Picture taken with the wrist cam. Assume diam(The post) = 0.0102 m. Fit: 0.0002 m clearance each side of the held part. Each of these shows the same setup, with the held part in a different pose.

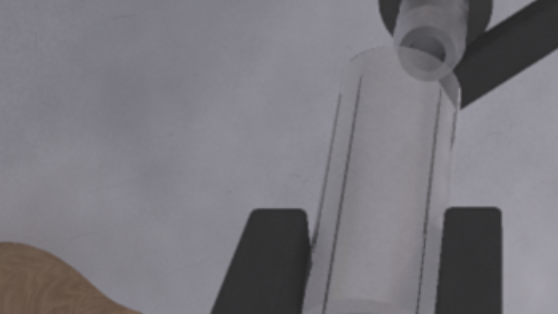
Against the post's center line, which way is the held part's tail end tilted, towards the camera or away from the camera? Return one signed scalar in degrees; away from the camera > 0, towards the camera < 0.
24.9

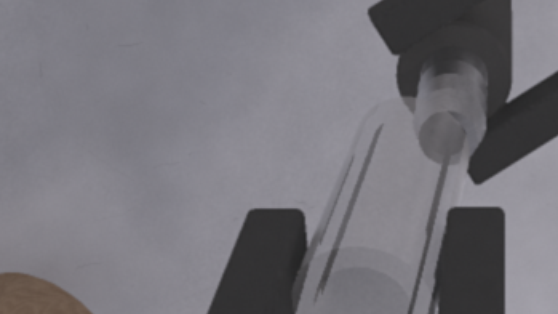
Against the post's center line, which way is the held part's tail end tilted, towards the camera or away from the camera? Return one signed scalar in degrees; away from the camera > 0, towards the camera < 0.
3.3
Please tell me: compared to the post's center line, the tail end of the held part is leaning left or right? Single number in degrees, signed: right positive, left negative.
-3.7

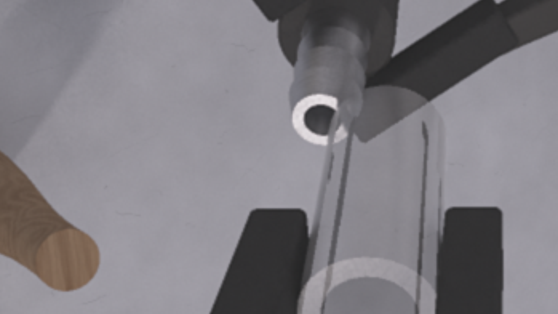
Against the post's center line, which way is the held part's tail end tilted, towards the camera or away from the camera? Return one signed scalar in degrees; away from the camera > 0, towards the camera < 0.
-3.1
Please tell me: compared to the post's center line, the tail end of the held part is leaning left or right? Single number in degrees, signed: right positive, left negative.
-0.4

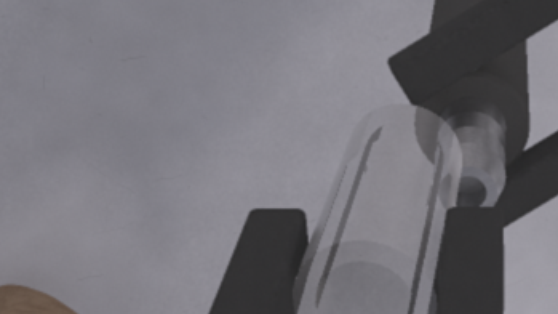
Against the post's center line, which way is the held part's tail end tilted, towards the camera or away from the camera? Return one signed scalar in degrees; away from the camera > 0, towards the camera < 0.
0.4
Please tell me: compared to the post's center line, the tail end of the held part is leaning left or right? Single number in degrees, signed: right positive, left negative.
-2.2

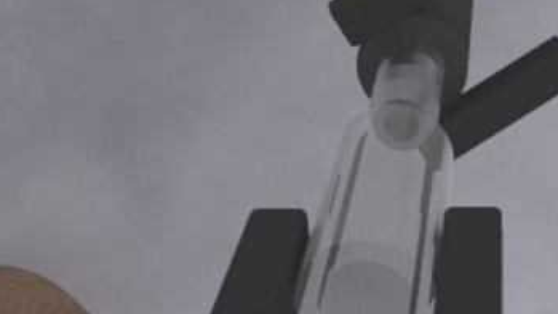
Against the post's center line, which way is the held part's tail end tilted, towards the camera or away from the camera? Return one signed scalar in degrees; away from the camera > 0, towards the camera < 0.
0.0
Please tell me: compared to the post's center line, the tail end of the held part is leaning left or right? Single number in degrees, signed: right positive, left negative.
0.0
